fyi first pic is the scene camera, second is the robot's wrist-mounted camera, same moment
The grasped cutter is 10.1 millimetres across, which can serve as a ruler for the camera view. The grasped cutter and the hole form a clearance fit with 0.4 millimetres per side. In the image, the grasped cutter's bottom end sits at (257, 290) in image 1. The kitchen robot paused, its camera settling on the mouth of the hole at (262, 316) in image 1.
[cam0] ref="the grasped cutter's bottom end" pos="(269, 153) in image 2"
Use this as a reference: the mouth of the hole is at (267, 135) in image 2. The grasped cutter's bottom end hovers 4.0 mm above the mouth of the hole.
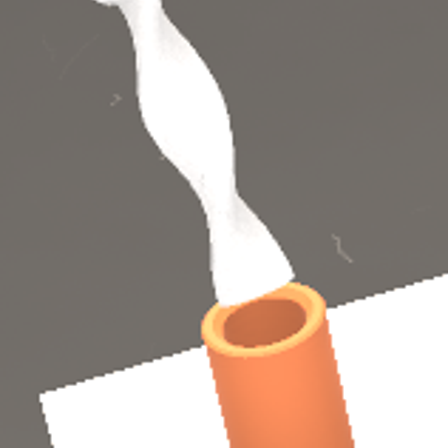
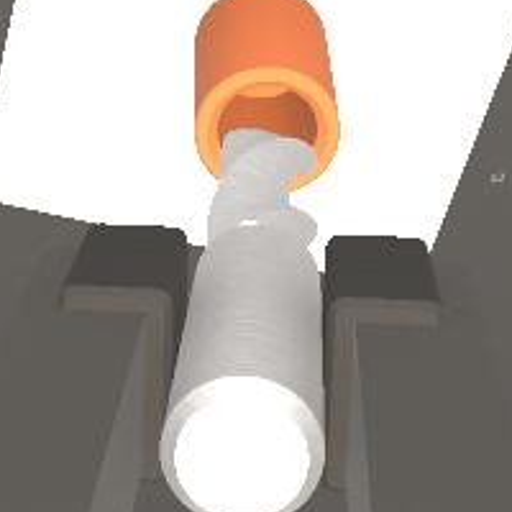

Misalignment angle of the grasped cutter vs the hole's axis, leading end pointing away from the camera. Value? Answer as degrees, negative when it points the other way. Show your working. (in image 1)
If it were straight, the grasped cutter would be seen about 56° from end-on
It's seen about 70° from end-on
Its back end leans 70 - 56 = 14° further from the camera, so its leading end points nearer to the camera
Final answer: -14
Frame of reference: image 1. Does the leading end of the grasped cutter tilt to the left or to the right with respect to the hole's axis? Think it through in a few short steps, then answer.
Leading end at (257, 290)
30 mm back along its center line: (170, 78)
If it were straight, that would be at (211, 89)
The difference has a component of 37.6 px to the left
At about 8.19 px/mm, that's 37.6 / 8.19 = 4.6 mm
Its back end leans asin(4.6 / 30) = 9° that way, so its leading end points to the right
Final answer: Right
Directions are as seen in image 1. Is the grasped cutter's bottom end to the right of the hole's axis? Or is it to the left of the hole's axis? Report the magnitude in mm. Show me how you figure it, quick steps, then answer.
Leading end at (257, 290), hole at (262, 316)
Gap along the axis ≈ 4.0 mm
Pushed straight in, it lands at (263, 316)
Its miss has a component of 0.1 px to the right
Scale that way ≈ 7.91 px/mm
Offset = 0.1 / 7.91 = 0.0 mm
Final answer: 0.0 mm
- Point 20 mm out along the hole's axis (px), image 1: (233, 185)
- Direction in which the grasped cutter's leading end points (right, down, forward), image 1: [0.33, 0.90, 0.29]
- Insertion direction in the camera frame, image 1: [0.14, 0.86, 0.49]
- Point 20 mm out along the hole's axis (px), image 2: (275, 234)
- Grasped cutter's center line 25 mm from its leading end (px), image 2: (263, 220)
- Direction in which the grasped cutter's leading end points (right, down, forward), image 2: [0.03, -0.30, 0.95]
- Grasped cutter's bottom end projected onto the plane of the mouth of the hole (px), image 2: (267, 135)
